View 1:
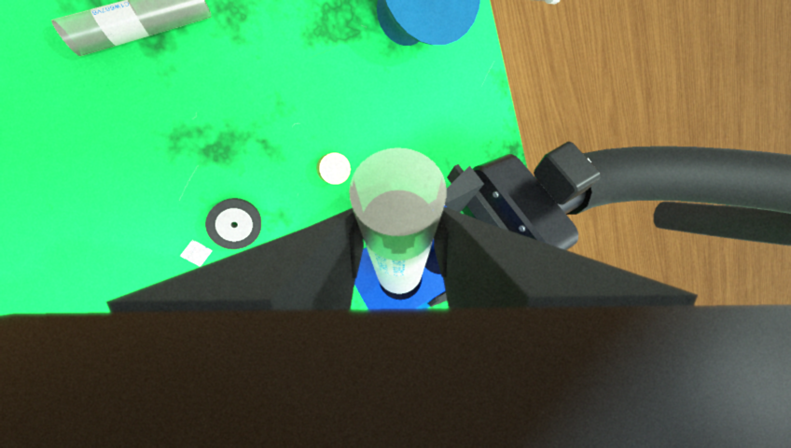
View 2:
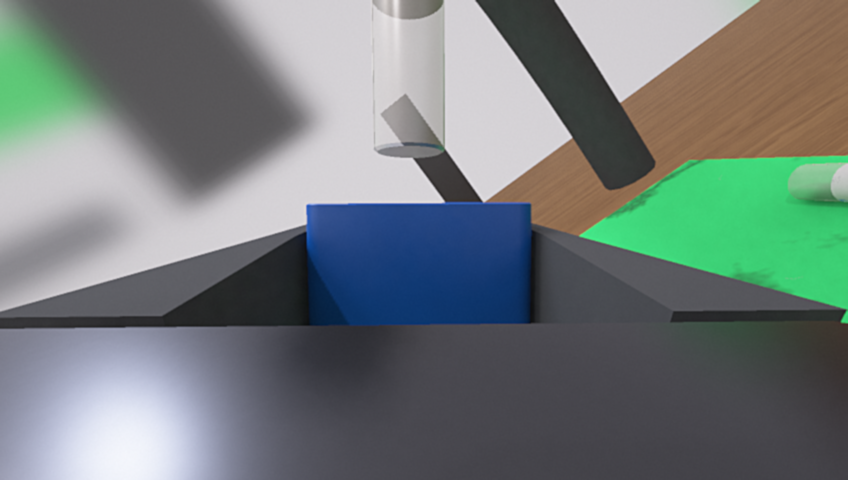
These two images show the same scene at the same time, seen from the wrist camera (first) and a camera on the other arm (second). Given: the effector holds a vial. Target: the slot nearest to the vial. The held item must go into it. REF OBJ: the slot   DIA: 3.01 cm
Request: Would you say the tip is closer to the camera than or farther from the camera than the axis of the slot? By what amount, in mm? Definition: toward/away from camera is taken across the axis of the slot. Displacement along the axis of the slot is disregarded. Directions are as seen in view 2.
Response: 1 mm farther
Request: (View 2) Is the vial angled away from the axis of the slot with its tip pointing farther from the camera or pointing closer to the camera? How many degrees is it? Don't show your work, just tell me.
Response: 0°
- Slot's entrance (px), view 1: (400, 277)
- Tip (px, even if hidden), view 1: (399, 271)
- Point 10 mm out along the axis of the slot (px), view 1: (400, 274)
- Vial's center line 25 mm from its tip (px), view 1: (399, 261)
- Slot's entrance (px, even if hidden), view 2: (409, 208)
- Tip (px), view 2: (409, 152)
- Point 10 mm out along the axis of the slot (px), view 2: (408, 183)
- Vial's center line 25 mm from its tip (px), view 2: (408, 86)
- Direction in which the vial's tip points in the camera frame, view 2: [0.01, 1.00, 0.07]
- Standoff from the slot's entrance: 22 mm
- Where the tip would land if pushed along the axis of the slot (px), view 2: (409, 208)
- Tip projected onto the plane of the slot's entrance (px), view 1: (399, 277)
